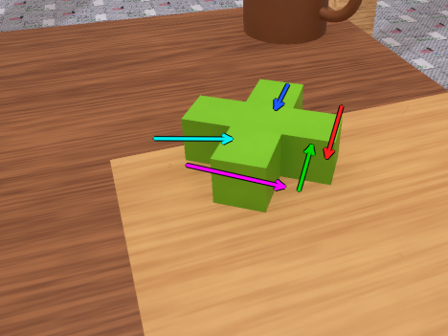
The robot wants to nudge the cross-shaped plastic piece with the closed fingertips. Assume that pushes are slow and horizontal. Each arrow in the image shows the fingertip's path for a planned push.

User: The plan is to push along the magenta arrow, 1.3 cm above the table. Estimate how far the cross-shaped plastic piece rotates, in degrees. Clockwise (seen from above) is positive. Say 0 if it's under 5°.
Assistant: -40
